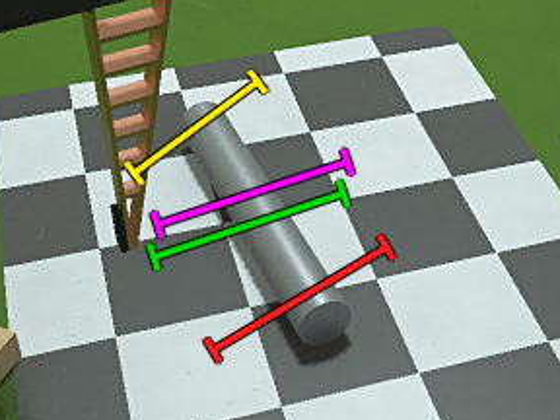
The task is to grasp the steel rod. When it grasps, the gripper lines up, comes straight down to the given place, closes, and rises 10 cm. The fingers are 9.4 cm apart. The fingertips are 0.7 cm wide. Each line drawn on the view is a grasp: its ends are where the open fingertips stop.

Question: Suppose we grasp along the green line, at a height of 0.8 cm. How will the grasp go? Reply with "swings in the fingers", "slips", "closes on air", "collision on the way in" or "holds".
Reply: holds
